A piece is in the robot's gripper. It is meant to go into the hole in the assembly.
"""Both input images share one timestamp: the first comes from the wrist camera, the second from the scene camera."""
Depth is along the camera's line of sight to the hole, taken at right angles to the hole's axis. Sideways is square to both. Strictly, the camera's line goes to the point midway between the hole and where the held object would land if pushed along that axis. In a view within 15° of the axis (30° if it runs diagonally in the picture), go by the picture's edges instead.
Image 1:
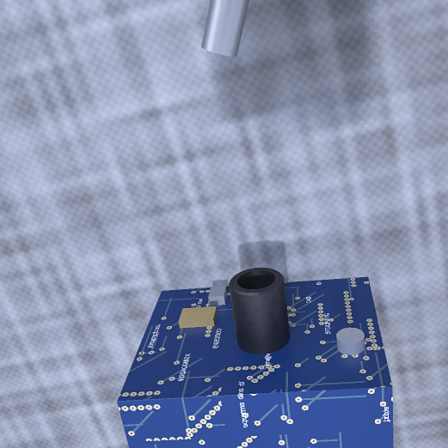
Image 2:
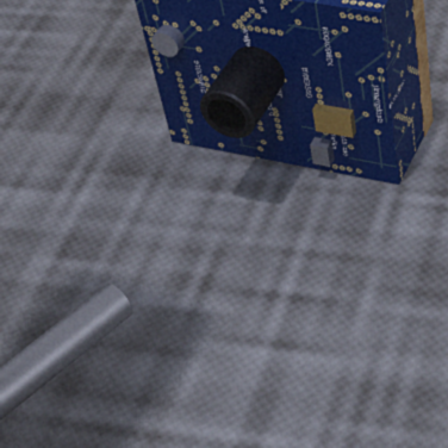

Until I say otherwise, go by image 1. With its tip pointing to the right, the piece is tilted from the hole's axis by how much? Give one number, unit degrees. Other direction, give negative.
-20

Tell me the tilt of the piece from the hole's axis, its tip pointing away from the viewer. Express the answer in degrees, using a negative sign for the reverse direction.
3

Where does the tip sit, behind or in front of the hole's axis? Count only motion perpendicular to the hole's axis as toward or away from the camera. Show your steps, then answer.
Image 1: tip at (219,50), hole at (256,279)
Image 2: tip at (119,299), hole at (226,115)
Let g be the gap along the axis, d the offset away from image 1's camera, and s the offset to the right in image 1
s ≈ -1.5 mm
In image 1 it looks 41.4 mm out along the axis: 0.88 g + 0.48 d = 41.4
In image 2 it looks 2.9 mm across the axis (right is positive): 0.67 d - 0.74 s = 2.9
Solving: g = 45.6 mm, d = 2.7 mm
Answer: behind
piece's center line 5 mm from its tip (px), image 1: (225,22)
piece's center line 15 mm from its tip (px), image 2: (48,355)
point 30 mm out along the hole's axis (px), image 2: (151,223)
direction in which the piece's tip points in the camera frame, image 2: [0.65, -0.54, 0.53]
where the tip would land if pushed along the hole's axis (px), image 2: (236,127)
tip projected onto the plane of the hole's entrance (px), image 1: (248,274)
